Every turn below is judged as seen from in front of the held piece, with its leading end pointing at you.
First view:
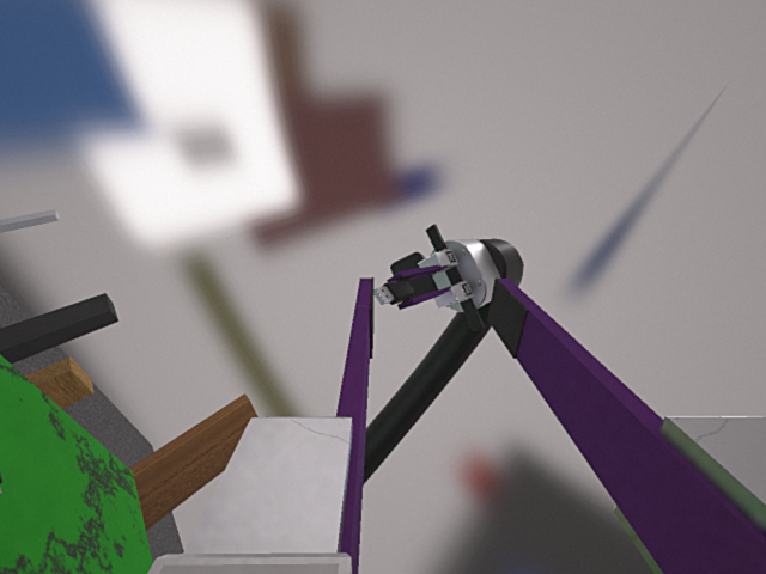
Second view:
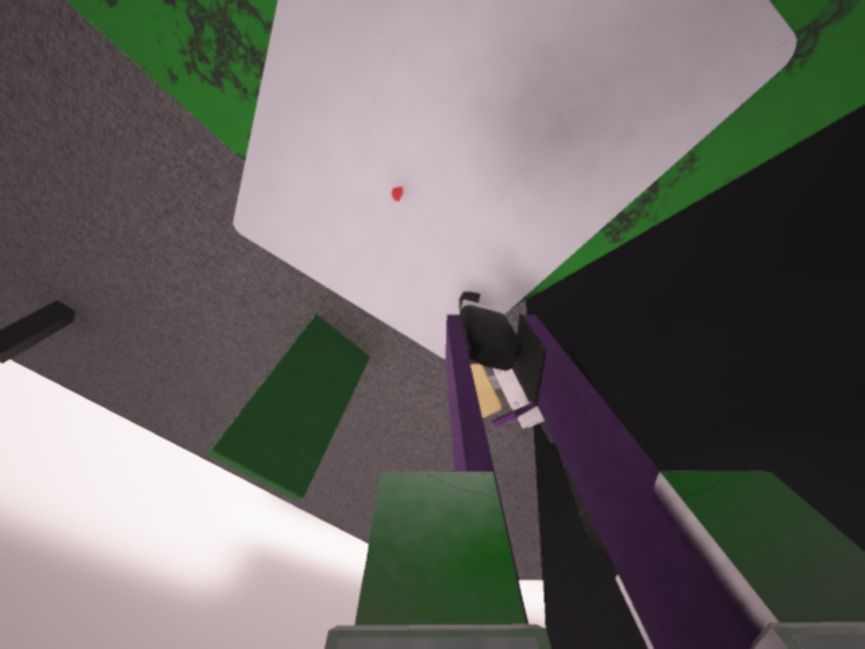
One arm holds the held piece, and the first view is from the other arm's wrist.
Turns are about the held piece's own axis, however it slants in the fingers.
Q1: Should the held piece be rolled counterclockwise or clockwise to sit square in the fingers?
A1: Clockwise
